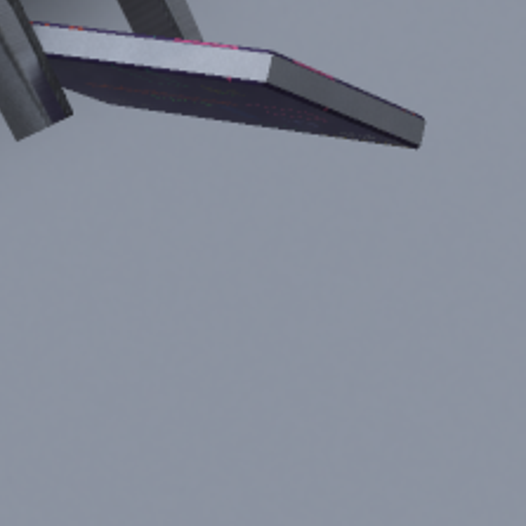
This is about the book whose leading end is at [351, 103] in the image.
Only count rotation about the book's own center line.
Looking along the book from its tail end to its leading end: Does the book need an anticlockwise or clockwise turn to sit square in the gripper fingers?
clockwise
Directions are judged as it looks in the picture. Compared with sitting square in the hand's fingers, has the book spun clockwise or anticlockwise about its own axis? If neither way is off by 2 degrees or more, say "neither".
clockwise
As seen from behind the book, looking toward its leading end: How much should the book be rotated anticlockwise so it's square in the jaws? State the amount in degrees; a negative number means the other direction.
-29
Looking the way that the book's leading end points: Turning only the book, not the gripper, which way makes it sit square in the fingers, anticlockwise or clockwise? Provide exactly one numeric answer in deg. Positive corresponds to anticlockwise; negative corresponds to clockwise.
-29
